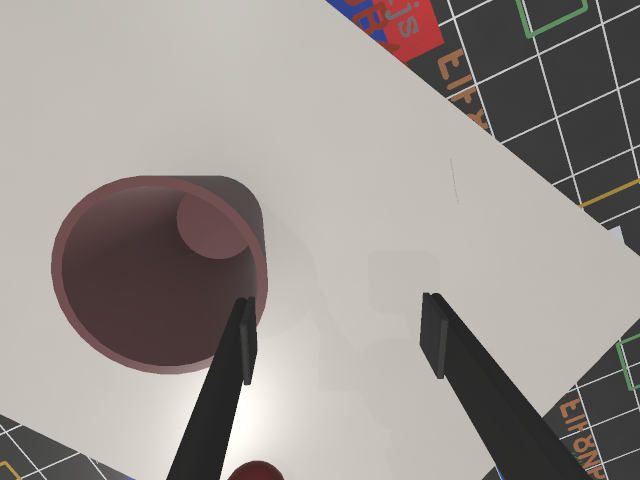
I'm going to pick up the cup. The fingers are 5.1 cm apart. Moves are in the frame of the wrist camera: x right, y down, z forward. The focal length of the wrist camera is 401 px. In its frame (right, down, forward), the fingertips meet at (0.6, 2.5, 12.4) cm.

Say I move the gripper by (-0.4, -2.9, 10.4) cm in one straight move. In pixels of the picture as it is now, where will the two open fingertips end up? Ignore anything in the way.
(277, 233) and (367, 231)

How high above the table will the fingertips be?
0.7 cm

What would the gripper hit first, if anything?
The cup

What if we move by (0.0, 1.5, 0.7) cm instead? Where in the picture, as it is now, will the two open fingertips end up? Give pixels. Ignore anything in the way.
(259, 366) and (415, 361)

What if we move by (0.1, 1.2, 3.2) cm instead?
(272, 337) and (402, 334)

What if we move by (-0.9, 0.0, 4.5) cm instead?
(251, 301) and (372, 298)

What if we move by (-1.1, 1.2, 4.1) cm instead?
(245, 331) and (369, 327)
